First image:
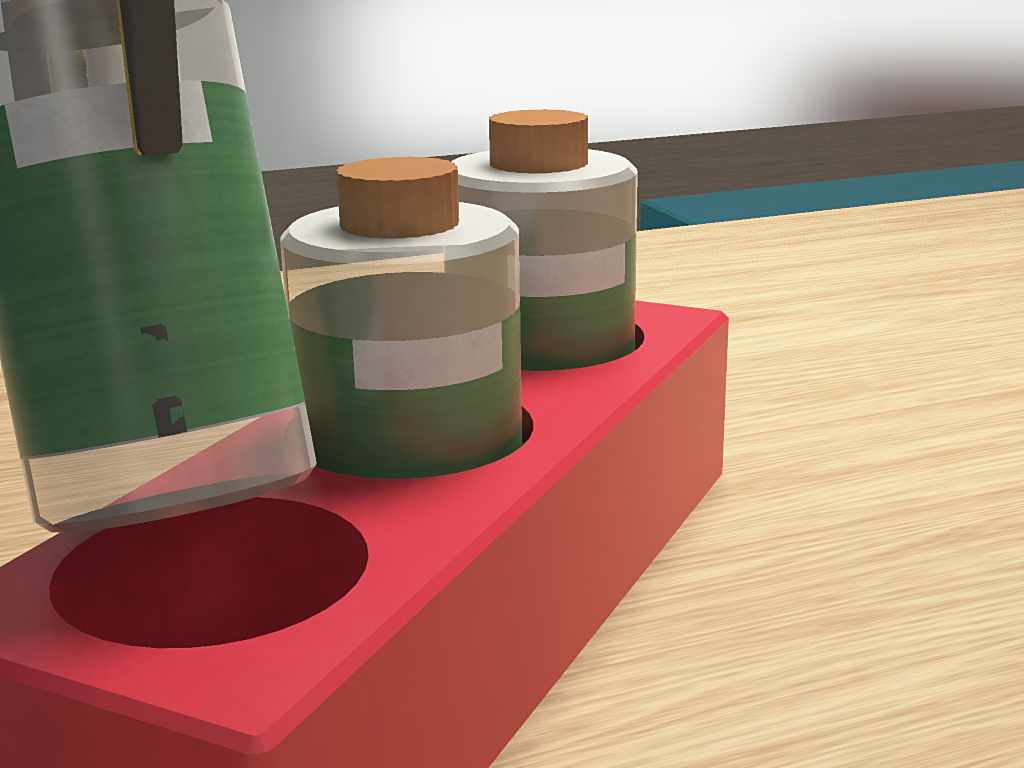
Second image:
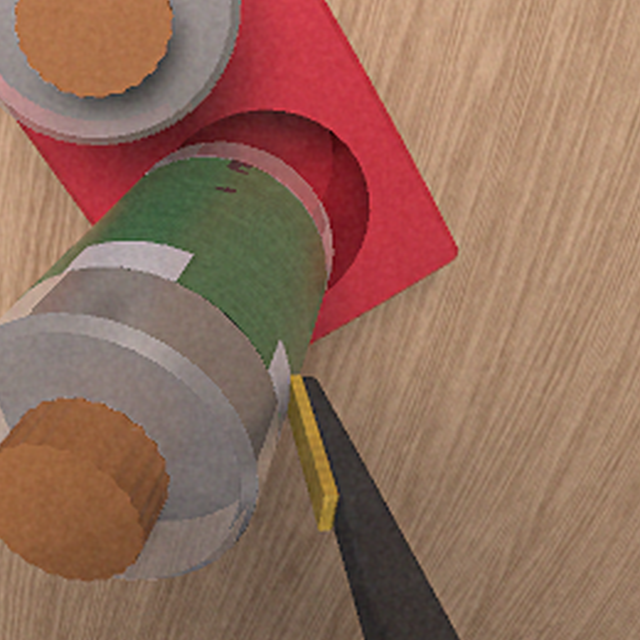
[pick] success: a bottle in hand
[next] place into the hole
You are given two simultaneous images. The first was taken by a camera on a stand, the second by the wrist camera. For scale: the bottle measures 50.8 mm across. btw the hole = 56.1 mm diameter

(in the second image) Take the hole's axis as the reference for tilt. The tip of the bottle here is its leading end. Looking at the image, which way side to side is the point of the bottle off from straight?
Right
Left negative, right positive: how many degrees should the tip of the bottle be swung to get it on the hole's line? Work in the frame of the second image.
-18°
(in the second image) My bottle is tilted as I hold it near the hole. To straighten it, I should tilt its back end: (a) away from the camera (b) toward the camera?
a
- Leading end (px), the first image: (180, 501)
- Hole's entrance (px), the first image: (212, 564)
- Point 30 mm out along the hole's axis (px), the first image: (195, 409)
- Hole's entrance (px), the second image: (260, 218)
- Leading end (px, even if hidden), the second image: (228, 242)
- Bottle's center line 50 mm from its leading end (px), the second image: (166, 344)
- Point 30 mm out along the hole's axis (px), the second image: (280, 273)
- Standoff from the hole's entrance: 9.4 mm
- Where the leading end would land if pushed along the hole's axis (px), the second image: (224, 226)
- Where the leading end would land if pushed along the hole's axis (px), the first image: (185, 547)
